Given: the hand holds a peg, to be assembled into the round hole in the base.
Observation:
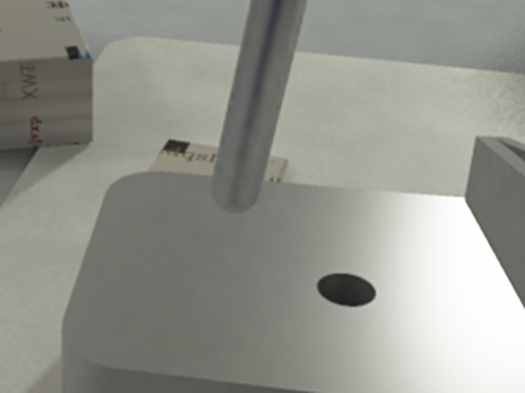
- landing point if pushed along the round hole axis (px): (222, 318)
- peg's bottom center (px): (230, 209)
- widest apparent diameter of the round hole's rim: 60 px
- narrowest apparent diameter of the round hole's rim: 33 px
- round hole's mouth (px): (346, 289)
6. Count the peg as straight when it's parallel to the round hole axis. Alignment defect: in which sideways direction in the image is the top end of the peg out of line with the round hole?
Right
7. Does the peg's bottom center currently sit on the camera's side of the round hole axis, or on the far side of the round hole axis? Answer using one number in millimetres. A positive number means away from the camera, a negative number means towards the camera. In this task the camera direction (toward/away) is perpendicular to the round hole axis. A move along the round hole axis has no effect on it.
-10
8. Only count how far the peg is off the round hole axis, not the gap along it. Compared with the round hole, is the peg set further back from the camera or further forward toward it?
Further forward
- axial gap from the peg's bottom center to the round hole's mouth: 16 mm
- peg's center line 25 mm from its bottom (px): (274, 18)
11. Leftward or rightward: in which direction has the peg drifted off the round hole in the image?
Leftward
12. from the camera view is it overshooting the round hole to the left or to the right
to the left
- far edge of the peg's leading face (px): (231, 203)
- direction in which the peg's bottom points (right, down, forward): [-0.12, 0.86, 0.49]
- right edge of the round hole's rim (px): (376, 293)
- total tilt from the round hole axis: 7°
